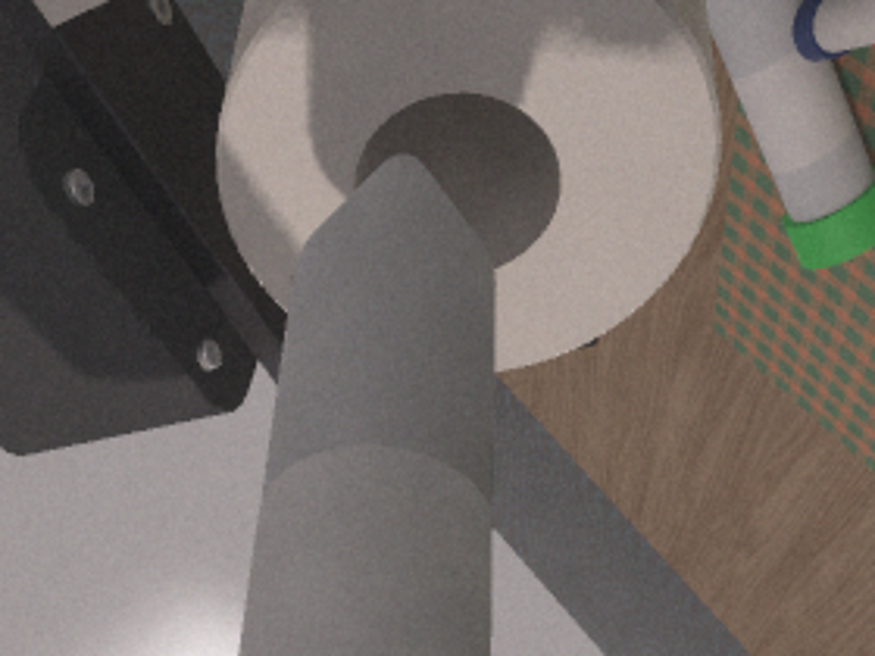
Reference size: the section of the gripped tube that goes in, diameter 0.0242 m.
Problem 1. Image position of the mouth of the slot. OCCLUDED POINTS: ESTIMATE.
(456,191)

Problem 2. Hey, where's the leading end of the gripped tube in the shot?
(402,175)

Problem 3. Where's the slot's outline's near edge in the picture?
(465,92)

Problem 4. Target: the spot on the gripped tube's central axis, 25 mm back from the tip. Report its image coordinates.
(392,308)

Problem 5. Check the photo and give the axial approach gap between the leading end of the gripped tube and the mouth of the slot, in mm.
0.2

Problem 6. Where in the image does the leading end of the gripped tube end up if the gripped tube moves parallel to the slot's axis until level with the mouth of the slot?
(402,174)

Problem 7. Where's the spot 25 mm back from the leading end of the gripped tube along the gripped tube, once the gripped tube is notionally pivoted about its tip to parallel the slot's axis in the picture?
(390,310)

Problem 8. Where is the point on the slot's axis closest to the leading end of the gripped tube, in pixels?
(456,192)

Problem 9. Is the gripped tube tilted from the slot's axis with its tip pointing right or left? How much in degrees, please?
0 degrees

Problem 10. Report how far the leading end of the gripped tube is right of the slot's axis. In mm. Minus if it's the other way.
-7.0

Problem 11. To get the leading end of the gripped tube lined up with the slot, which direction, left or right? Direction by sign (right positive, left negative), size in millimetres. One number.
7.0

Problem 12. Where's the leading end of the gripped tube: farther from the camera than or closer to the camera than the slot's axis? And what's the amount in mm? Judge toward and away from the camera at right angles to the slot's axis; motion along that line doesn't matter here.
2.0 mm closer

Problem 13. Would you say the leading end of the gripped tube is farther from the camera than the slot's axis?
no

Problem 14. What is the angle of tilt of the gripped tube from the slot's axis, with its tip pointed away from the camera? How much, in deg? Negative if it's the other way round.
1

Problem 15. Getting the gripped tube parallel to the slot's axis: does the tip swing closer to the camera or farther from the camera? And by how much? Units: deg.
1 degree closer

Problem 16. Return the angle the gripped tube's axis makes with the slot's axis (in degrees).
1
